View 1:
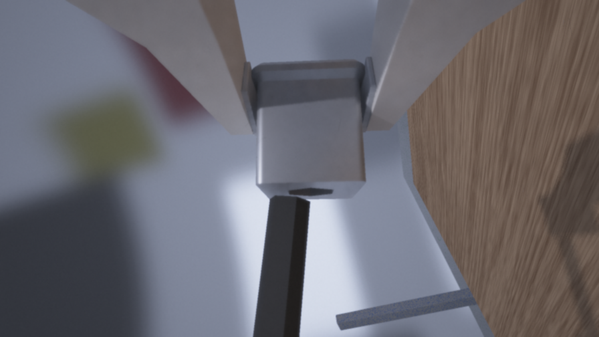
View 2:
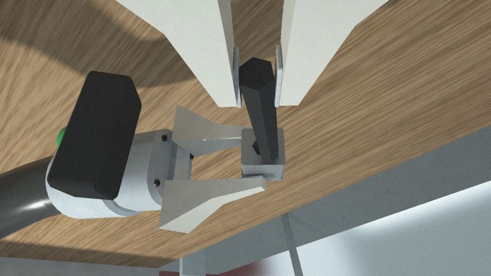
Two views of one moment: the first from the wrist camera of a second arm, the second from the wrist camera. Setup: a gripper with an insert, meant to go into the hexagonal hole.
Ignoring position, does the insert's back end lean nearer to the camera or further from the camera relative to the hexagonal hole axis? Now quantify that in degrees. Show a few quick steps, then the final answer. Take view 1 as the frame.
If it were straight, the insert would be seen about 82° from end-on
It's seen about 78° from end-on
Its back end leans 82 - 78 = 4° nearer to the camera, so its leading end points further from the camera
So: nearer, 4°

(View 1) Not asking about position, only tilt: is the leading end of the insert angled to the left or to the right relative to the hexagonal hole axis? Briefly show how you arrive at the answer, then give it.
Leading end at (289, 200)
30 mm back along its center line: (277, 320)
If it were straight, that would be at (290, 318)
The difference has a component of 12.6 px to the left
At about 4.03 px/mm, that's 12.6 / 4.03 = 3.1 mm
Its back end leans asin(3.1 / 30) = 6° that way, so its leading end points to the right
So: right

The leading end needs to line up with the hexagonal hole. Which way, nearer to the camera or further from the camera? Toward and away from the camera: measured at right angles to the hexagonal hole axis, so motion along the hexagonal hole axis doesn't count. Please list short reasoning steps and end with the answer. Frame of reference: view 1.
View 1: leading end at (289, 200), hexagonal hole at (310, 192)
View 2: leading end at (269, 153), hexagonal hole at (262, 145)
Let g be the gap along the axis, d the offset away from view 1's camera, and s the offset to the right in view 1
s ≈ -5.6 mm
In view 1 it looks 2.1 mm out along the axis: 0.99 g + 0.17 d + 0.01 s = 2.1
In view 2 it looks 4.1 mm across the axis (right is positive): 1.0 d + 0.01 s = 4.1
Solving: g = 1.5 mm, d = 4.2 mm
So: nearer

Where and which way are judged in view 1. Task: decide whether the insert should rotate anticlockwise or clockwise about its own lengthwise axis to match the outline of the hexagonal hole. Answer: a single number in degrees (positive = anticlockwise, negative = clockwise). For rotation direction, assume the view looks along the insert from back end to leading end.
+22
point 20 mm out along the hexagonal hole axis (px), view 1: (312, 272)
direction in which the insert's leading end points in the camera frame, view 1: [0.09, -0.95, 0.30]
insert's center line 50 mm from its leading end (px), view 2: (263, 119)
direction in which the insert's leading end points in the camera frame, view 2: [0.15, 0.32, 0.93]
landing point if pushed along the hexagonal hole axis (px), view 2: (269, 154)
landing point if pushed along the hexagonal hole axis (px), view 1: (289, 195)
